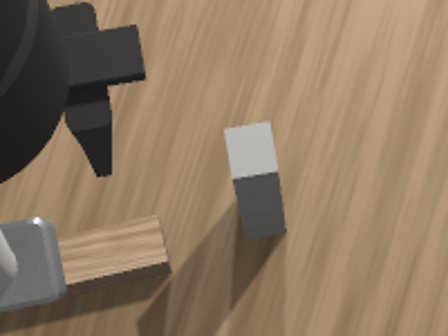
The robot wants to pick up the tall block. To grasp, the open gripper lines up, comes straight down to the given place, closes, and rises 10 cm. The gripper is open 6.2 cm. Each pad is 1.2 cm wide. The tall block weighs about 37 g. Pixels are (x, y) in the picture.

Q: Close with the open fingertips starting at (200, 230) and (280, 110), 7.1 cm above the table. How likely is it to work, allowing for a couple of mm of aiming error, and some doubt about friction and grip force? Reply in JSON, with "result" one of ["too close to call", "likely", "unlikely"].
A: {"result": "too close to call"}
